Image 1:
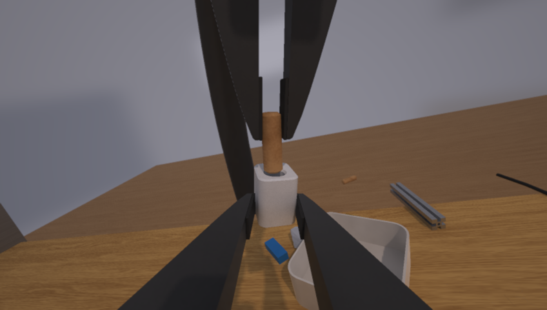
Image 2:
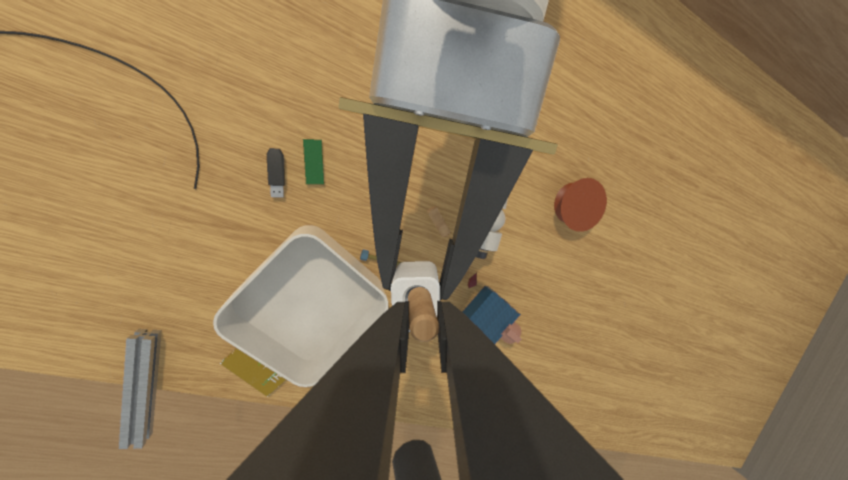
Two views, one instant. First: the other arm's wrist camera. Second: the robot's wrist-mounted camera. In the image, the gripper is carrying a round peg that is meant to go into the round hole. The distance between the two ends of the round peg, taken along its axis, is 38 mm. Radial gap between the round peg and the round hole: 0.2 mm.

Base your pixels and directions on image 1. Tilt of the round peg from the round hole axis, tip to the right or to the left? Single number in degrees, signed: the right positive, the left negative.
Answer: 4
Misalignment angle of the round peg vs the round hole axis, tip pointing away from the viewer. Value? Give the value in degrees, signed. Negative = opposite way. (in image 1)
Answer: 1
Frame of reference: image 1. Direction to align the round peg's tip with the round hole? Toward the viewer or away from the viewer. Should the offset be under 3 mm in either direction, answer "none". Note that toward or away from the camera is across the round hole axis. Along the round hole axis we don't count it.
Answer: none
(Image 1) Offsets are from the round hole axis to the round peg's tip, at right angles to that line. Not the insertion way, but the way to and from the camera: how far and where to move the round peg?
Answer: 1.7 mm farther from the camera
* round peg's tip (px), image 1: (273, 171)
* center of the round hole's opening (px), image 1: (275, 172)
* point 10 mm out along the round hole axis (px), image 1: (275, 158)
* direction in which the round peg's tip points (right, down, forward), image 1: [0.04, 0.95, 0.30]
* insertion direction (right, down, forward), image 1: [-0.02, 0.96, 0.28]
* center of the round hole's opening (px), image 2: (416, 298)
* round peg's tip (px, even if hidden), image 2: (419, 297)
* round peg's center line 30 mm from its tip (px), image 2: (423, 321)
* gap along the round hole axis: 1.4 mm
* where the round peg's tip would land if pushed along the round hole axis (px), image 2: (419, 296)
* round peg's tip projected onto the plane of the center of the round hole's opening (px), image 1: (273, 173)
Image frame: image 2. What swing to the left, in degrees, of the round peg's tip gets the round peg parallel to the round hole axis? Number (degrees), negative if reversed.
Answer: -4
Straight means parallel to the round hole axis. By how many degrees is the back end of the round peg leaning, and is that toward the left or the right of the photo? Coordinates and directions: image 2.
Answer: 4°, toward the right.
